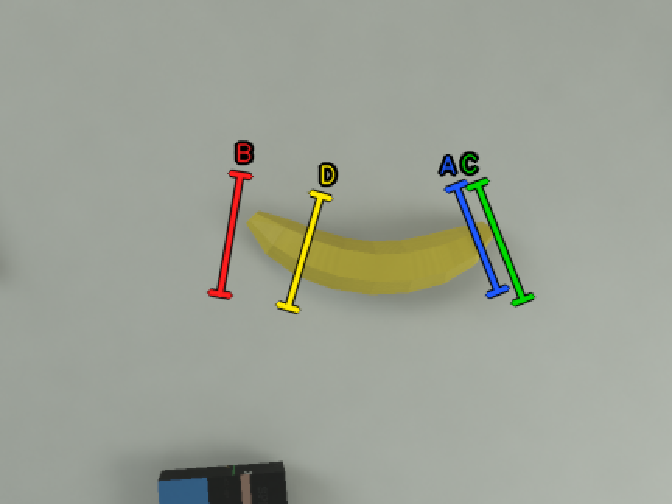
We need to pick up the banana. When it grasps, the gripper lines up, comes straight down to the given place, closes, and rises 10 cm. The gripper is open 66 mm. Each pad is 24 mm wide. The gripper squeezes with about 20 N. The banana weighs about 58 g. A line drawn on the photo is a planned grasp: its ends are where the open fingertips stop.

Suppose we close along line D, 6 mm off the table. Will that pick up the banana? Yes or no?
Yes
